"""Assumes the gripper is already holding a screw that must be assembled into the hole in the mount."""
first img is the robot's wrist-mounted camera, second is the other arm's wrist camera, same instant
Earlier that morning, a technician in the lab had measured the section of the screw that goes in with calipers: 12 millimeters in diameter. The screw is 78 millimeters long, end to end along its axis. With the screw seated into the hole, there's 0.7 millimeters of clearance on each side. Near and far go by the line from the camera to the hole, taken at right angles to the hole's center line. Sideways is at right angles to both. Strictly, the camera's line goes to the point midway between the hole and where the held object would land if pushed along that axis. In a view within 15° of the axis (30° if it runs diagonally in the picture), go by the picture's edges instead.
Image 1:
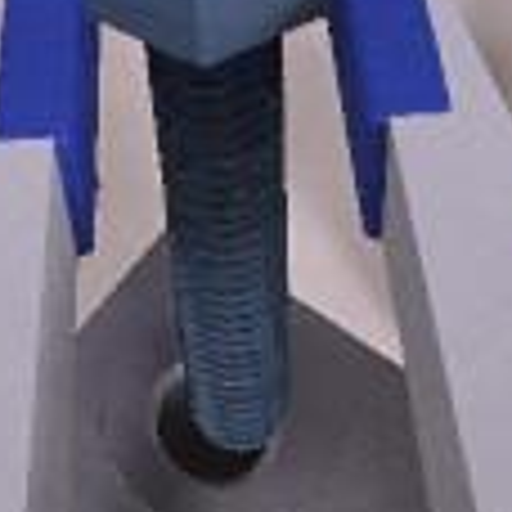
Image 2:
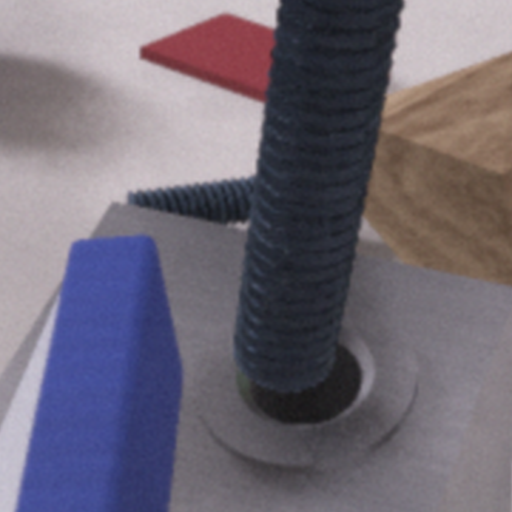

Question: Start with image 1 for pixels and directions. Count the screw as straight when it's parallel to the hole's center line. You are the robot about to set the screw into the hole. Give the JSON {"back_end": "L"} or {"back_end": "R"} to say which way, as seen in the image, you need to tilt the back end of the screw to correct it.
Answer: {"back_end": "R"}

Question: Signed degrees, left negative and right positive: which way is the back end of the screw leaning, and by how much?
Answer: -11.4°

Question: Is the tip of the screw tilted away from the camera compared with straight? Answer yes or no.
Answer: yes

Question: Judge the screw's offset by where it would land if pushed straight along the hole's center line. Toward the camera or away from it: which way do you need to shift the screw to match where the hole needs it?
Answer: Toward

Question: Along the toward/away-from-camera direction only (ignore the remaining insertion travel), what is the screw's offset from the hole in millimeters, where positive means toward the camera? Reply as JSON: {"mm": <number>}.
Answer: {"mm": -0.9}

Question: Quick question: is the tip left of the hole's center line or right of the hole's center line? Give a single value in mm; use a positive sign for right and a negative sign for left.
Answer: 2.1

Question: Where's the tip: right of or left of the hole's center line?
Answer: right

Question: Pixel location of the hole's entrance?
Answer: [214, 419]

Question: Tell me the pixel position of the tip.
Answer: [239, 402]

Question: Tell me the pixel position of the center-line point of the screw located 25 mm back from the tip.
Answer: [230, 280]

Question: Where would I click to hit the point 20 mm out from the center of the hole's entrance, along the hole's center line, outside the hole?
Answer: [245, 325]

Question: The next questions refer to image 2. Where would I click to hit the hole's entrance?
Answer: [305, 372]

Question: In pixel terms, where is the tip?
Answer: [283, 355]

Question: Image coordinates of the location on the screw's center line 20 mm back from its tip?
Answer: [304, 226]

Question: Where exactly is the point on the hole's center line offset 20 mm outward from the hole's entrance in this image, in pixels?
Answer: [289, 255]

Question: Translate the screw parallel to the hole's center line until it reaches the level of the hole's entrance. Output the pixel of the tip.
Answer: [286, 377]

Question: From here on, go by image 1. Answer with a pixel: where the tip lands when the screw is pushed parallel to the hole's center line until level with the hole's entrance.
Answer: [233, 420]
